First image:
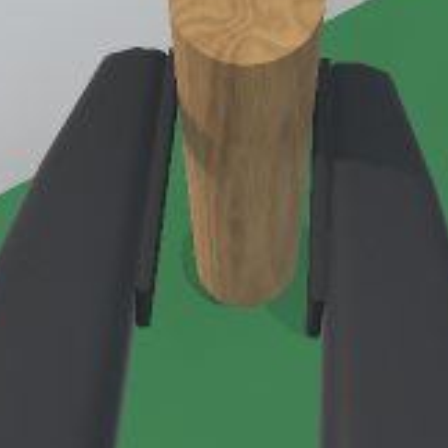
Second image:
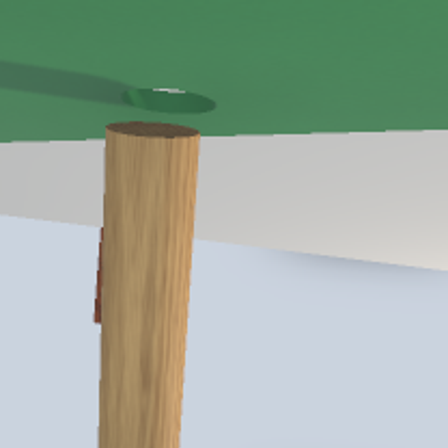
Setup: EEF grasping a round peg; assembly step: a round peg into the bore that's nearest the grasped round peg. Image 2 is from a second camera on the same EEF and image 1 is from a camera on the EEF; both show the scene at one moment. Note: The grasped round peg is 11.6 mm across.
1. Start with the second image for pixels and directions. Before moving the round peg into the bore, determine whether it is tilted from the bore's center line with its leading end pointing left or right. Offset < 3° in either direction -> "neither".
neither
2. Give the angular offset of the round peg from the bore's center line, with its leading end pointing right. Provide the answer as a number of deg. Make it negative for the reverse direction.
-2
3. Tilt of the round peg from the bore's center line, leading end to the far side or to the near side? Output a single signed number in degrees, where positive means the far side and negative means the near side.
-21
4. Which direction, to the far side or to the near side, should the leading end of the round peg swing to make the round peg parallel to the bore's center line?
Far side
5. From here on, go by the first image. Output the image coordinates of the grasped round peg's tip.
(246, 255)
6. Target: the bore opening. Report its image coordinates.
(233, 252)
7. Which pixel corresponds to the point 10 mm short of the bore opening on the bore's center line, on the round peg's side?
(232, 261)
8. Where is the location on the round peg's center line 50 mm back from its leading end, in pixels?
(247, 90)
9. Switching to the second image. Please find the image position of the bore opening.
(168, 101)
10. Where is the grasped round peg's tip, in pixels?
(153, 129)
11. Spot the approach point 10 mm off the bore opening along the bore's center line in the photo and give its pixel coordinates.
(161, 184)
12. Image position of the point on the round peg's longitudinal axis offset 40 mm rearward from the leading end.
(140, 418)
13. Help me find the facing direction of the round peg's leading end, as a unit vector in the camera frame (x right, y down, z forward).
[0.07, -0.92, -0.38]
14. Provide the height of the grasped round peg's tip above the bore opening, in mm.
3.5 mm
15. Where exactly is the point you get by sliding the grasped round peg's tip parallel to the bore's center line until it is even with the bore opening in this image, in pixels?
(155, 100)
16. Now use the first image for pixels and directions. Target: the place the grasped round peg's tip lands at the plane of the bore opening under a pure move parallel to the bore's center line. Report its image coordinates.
(246, 253)
